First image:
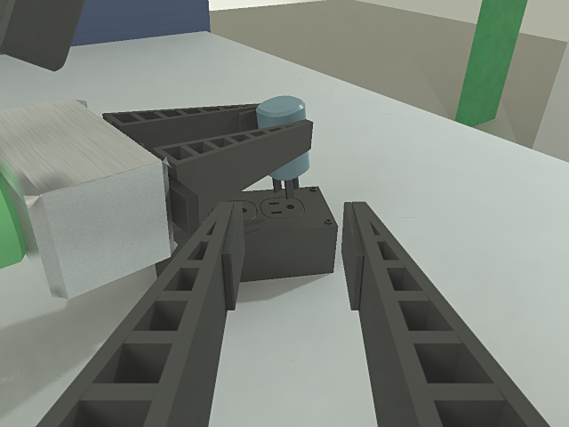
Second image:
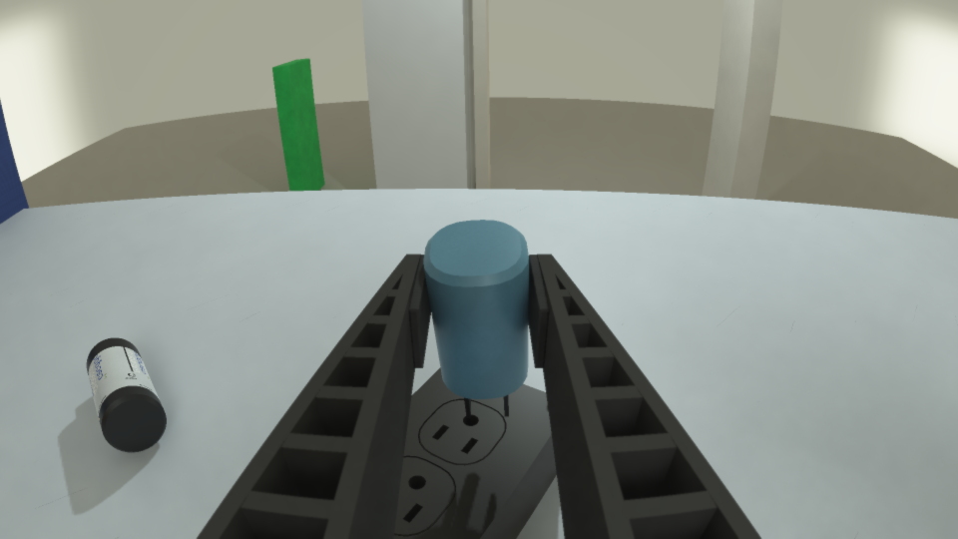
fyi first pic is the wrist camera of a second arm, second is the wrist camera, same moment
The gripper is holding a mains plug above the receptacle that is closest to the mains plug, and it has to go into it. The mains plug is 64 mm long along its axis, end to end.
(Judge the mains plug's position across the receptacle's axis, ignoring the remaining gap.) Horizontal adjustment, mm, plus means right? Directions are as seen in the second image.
-9 mm

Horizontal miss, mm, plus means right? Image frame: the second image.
9 mm

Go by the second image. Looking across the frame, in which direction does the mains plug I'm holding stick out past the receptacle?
To the right.

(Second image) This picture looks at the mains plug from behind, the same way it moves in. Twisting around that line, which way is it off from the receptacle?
Counterclockwise.

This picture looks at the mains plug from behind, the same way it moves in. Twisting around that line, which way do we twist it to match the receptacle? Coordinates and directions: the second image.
Clockwise.

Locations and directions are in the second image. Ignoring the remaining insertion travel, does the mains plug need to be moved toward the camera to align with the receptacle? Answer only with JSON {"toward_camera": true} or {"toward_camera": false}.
{"toward_camera": false}

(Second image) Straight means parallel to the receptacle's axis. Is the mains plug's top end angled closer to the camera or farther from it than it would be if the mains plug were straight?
It's angled closer to the camera.

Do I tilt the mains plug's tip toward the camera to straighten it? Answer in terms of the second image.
Yes.

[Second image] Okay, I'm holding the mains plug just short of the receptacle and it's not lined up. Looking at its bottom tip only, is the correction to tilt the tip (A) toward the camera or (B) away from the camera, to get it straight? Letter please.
A

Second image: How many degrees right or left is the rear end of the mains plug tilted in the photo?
2.7° left.

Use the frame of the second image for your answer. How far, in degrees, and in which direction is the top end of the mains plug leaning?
2.7° to the left

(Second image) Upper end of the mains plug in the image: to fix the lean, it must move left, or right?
right
